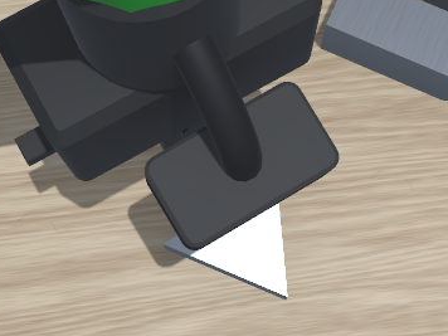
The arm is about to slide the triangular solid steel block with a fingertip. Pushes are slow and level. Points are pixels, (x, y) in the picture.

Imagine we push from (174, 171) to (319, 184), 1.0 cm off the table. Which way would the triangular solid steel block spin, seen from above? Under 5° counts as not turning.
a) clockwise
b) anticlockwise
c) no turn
a
